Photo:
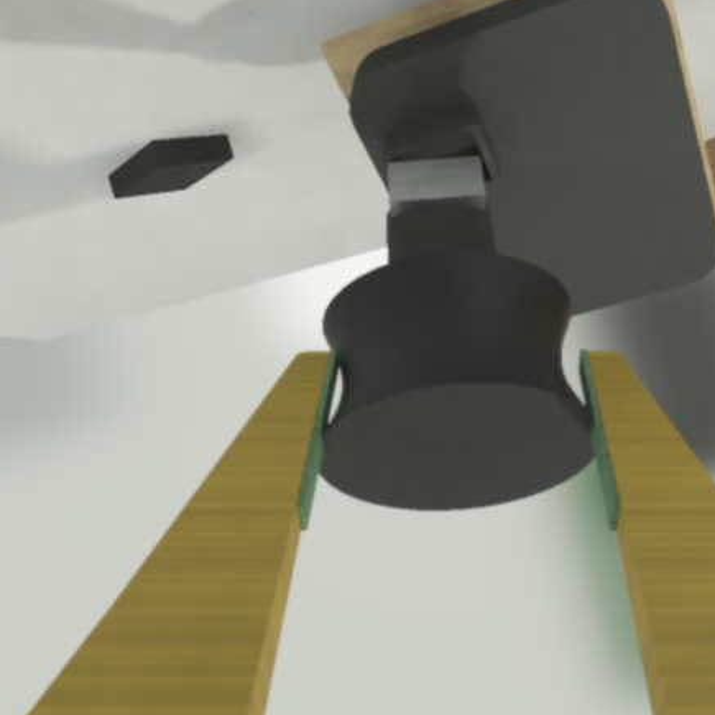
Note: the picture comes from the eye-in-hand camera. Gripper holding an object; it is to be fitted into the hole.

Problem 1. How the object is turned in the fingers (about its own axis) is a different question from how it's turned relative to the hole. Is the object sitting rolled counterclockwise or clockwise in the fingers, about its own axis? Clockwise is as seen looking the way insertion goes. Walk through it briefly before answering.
Across its leading end, its midline runs from (393, 186) to (477, 179)
Square in the fingers, that would run from (392, 184) to (477, 180)
So it's rolled about 2° counterclockwise
=> counterclockwise
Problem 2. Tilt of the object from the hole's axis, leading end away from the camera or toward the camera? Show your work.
Leading end at (435, 182)
50 mm back along its center line: (451, 368)
If it were straight, that would be at (429, 349)
The difference has a component of 19.1 px away from the camera
At about 4.27 px/mm, that's 19.1 / 4.27 = 4.5 mm
Its back end leans asin(4.5 / 50) = 5° that way, so its leading end points toward the camera
=> toward
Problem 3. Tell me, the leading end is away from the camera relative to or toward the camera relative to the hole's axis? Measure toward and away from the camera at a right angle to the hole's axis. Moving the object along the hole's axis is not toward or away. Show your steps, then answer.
Leading end at (435, 182), hole at (441, 169)
Gap along the axis ≈ 9.1 mm
Pushed straight in, it lands at (436, 160)
Its miss has a component of 9.3 px toward the camera
Scale that way ≈ 3.91 px/mm
Offset = 9.3 / 3.91 = 2.4 mm
=> toward
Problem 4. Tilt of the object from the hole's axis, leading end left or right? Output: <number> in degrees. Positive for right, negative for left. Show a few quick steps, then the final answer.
Leading end at (435, 182)
50 mm back along its center line: (451, 368)
If it were straight, that would be at (429, 349)
The difference has a component of 23.6 px right
At about 6.03 px/mm, that's 23.6 / 6.03 = 3.9 mm
Its back end leans asin(3.9 / 50) = 4° that way, so its leading end points left
=> -4
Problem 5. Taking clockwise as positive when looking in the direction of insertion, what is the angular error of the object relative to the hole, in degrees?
19°
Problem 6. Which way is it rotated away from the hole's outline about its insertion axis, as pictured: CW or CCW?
CW
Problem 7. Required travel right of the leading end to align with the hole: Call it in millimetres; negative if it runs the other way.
1.2
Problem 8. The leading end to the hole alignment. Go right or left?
right
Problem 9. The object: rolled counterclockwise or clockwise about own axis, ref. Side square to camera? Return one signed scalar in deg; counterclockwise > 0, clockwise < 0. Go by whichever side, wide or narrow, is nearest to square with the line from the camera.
-1
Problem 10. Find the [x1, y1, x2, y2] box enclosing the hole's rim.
[389, 131, 492, 205]
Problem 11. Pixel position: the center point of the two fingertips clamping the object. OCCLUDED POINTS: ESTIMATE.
(458, 359)
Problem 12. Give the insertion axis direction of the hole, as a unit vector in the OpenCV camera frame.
[0.00, -0.64, 0.77]
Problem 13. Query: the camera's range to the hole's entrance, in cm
18.5 cm
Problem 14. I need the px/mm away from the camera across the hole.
3.9
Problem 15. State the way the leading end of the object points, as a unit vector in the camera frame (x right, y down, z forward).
[-0.07, -0.70, 0.71]
